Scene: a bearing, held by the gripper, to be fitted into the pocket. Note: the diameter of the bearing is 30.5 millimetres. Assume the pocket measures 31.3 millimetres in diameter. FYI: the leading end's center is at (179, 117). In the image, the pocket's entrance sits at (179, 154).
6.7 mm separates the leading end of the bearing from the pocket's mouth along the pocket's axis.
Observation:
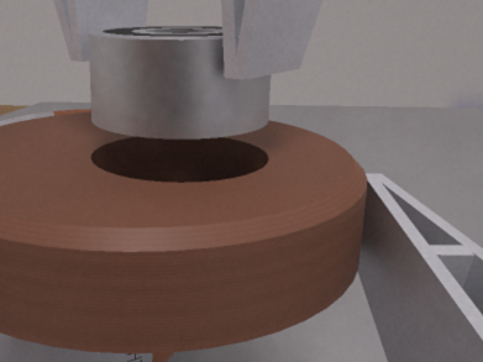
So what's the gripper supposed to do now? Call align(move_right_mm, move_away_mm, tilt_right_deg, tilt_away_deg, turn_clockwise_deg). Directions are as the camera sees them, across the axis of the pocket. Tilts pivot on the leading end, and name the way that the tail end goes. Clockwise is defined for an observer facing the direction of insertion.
align(0.0, 0.0, 0, 0, 0)
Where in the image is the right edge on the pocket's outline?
(267, 155)
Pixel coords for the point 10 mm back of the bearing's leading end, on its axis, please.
(179, 59)
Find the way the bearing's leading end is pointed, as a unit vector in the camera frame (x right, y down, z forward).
[0.00, 0.96, 0.27]
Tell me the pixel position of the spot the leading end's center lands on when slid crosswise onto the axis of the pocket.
(179, 117)
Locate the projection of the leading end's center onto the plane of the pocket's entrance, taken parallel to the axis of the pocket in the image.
(179, 154)
